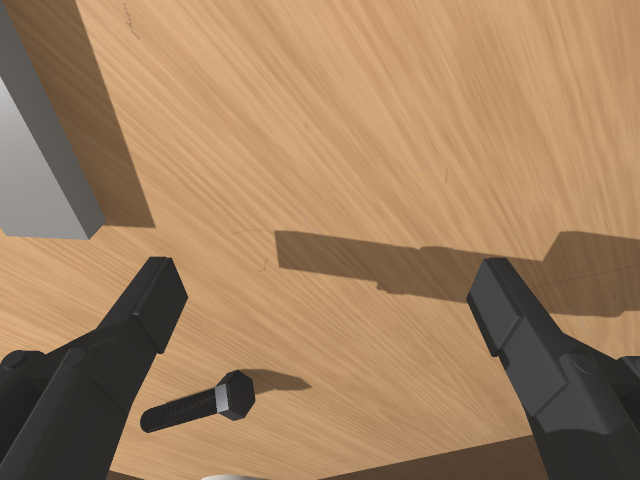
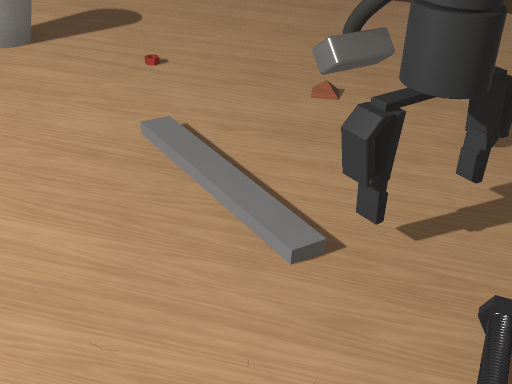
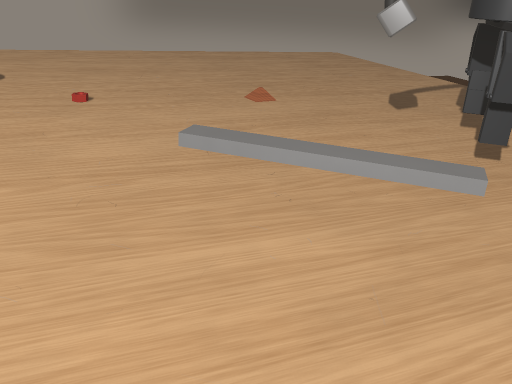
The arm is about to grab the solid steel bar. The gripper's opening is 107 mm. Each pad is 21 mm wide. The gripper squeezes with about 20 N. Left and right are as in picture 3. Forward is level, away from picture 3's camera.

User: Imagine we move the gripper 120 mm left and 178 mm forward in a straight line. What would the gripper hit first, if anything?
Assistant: Nothing
